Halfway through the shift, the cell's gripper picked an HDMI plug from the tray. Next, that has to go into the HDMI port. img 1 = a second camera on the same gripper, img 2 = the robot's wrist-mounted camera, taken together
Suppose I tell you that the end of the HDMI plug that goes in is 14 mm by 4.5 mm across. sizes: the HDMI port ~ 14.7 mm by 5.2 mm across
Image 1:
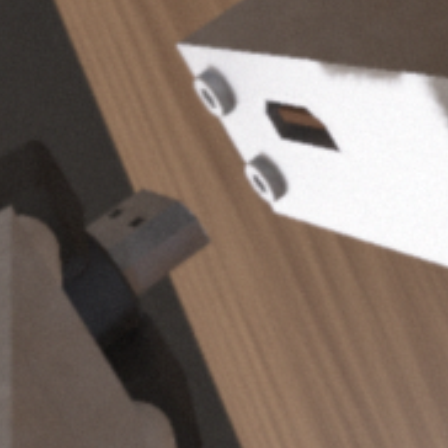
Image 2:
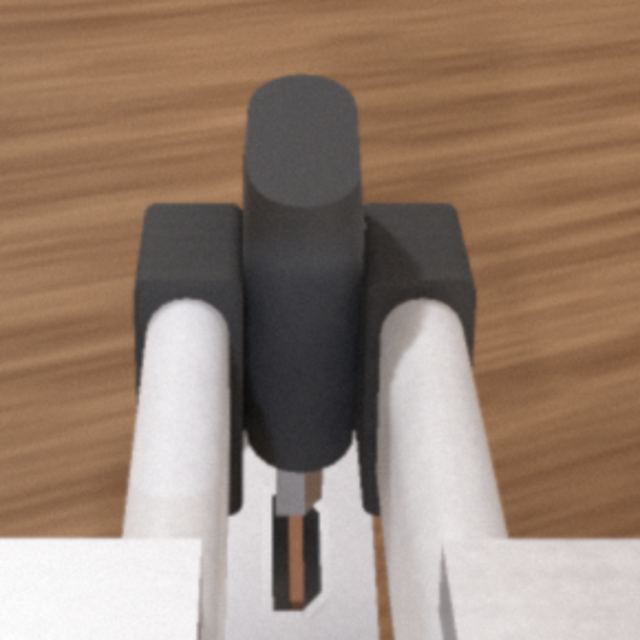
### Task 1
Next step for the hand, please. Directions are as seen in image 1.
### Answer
It's lined up and straight, so slide it straight in.
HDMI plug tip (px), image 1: [173, 212]
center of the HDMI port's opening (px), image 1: [298, 124]
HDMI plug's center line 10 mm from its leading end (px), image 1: [89, 271]
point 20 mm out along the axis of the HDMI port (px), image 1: [133, 240]
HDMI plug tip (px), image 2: [298, 459]
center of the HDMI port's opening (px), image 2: [296, 551]
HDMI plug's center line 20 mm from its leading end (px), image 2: [300, 320]
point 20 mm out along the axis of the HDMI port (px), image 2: [299, 427]
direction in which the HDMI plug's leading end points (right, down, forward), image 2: [0.00, 0.75, 0.67]
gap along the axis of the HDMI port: 1.52 cm
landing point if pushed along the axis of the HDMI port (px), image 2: [296, 551]
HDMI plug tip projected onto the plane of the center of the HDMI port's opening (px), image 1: [298, 124]
